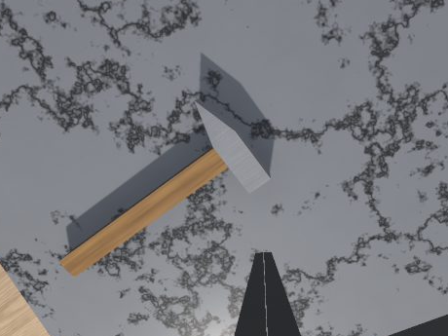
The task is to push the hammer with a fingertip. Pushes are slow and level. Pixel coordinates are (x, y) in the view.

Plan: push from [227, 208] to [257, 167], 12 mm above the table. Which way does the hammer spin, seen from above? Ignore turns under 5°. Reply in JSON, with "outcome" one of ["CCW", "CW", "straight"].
{"outcome": "CCW"}
